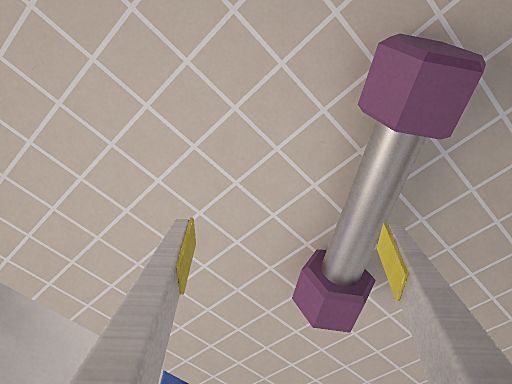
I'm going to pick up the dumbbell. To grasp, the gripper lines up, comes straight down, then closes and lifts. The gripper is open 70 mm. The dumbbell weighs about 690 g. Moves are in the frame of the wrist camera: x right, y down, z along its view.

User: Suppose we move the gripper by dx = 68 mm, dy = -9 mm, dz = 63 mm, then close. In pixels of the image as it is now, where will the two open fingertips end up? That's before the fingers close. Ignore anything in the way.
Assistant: (336, 201) and (464, 204)

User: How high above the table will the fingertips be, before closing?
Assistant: 14 mm

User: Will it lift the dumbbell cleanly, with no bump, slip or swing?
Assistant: Yes

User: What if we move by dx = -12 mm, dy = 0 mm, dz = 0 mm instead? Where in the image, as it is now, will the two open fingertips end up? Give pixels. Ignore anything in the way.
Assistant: (163, 230) and (347, 235)

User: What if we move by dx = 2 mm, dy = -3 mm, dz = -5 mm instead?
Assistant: (199, 224) and (390, 229)

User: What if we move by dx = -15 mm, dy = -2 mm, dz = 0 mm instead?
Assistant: (156, 226) and (340, 231)

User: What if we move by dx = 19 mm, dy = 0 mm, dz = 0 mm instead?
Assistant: (244, 230) and (429, 235)
